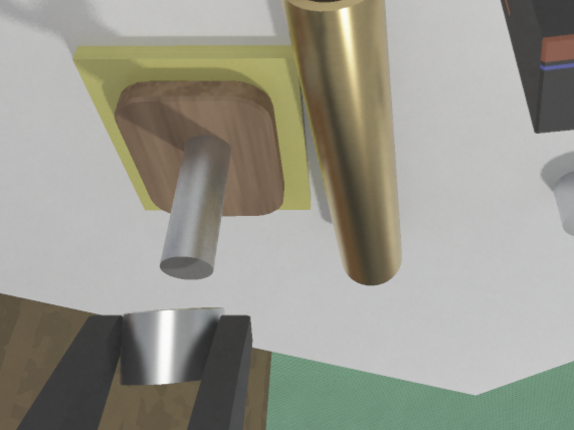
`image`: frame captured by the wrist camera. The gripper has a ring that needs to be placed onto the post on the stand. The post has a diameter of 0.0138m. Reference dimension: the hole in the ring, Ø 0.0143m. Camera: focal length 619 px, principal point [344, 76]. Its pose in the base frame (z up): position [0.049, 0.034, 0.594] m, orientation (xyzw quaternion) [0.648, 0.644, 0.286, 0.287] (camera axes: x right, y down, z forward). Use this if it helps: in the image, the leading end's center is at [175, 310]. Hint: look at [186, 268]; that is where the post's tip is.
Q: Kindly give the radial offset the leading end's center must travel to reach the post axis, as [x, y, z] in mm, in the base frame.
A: [4.6, -0.3, 0.0]
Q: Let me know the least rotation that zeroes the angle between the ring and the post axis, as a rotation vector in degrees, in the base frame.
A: [3, -21, 0]
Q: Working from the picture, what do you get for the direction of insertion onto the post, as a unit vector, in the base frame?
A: [0.00, 0.00, -1.00]
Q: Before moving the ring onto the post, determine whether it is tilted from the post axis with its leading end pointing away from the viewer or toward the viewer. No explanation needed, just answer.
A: Toward
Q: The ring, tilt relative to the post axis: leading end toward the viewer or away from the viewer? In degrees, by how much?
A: Toward, 19.1°
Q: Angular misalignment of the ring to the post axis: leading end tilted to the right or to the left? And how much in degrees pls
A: Left, 8.6°
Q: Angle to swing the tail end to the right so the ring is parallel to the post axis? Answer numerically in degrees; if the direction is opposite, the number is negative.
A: -8.6
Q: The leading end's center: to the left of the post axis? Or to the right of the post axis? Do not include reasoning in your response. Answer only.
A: Left
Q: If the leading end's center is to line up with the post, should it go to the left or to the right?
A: Right
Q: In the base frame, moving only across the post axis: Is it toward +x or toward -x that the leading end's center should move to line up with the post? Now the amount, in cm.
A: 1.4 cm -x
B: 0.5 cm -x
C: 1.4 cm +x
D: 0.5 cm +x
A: D
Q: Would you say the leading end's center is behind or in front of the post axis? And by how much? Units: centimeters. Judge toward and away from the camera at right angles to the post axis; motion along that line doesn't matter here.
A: In front, 0.5 cm
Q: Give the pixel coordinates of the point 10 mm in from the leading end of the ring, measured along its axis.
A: [173, 355]
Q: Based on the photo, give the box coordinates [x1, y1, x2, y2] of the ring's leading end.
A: [123, 307, 224, 313]
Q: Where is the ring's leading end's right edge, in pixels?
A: [224, 307]
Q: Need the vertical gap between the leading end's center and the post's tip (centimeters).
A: 1.3 cm
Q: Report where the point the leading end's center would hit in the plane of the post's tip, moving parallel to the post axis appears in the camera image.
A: [184, 260]
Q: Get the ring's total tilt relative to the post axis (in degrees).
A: 20.9°
